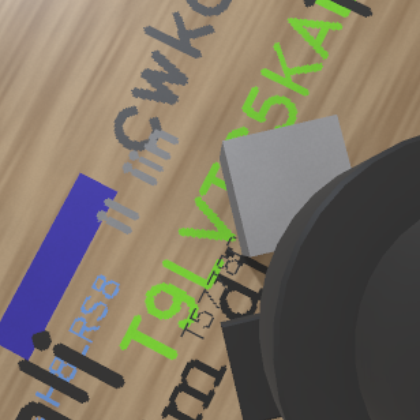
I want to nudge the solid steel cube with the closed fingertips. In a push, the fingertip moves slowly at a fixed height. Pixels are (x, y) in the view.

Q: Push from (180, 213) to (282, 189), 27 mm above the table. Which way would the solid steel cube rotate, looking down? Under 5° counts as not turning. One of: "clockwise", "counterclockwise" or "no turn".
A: no turn
